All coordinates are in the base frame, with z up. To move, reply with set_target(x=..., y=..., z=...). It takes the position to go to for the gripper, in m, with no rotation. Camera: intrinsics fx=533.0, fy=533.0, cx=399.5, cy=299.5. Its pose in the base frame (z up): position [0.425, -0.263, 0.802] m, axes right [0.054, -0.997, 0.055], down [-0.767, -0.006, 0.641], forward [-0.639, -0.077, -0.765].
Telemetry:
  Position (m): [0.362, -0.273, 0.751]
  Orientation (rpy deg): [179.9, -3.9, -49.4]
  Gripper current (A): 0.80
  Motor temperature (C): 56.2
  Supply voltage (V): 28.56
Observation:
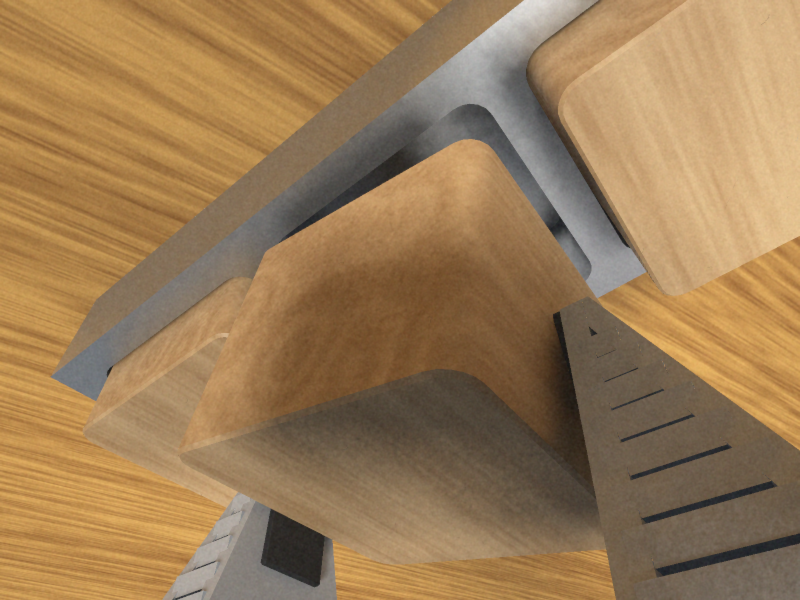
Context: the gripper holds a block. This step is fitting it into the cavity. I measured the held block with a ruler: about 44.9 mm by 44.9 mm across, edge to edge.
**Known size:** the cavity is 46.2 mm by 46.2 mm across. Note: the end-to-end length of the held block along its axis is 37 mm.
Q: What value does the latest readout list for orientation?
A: [179.9, -3.9, -49.4]

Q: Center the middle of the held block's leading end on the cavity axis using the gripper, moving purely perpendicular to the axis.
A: set_target(x=0.359, y=-0.275, z=0.751)
